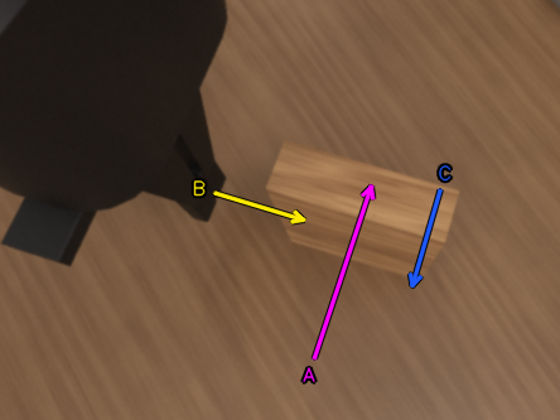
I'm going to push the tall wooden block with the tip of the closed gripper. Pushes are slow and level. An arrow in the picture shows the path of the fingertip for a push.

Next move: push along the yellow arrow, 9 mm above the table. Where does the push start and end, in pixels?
From (215, 193) to (303, 219)

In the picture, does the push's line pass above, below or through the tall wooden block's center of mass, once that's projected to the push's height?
Through it

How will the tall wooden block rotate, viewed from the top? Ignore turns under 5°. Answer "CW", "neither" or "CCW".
neither
